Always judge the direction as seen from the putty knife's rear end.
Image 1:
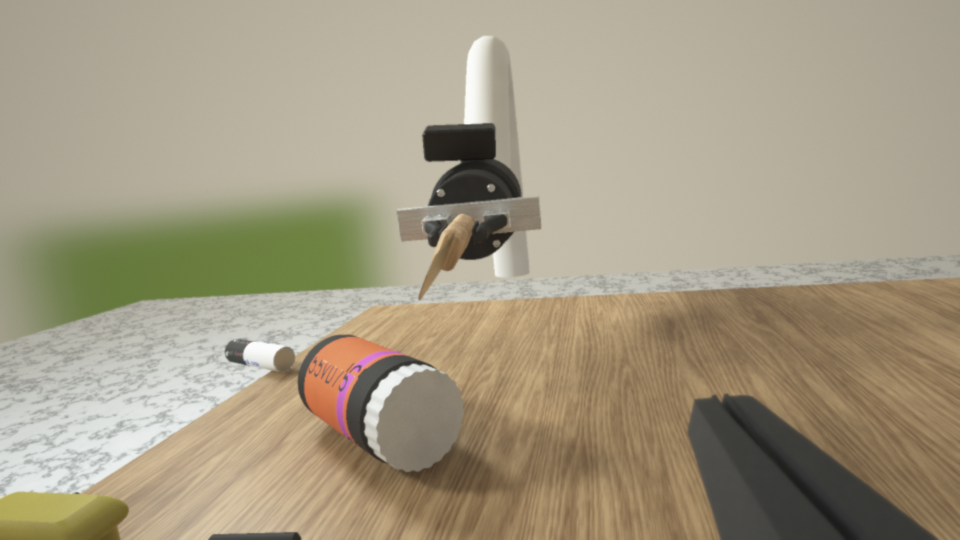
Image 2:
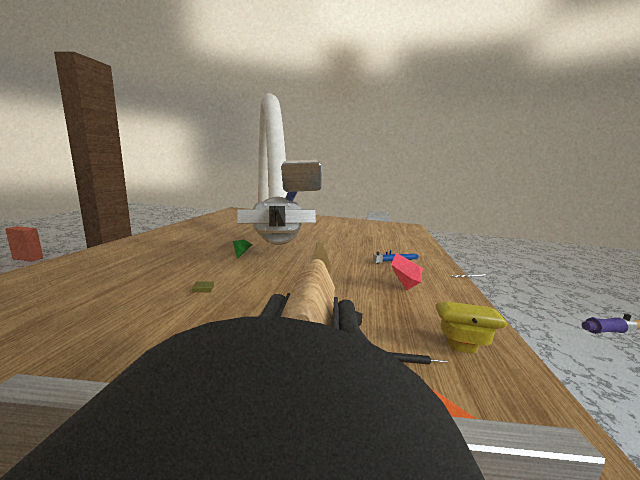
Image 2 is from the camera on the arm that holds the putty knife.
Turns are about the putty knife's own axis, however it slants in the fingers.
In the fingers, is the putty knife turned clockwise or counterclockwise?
counterclockwise
